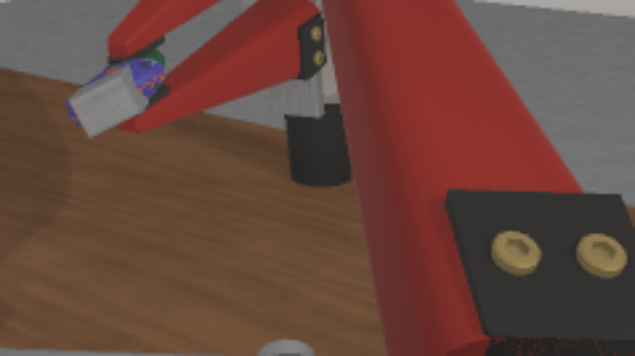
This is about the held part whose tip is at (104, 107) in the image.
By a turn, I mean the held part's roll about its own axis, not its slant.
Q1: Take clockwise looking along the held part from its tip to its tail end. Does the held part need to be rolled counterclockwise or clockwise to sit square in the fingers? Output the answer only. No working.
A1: Clockwise
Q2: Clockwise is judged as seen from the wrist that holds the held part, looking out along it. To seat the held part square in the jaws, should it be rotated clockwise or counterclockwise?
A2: Counterclockwise
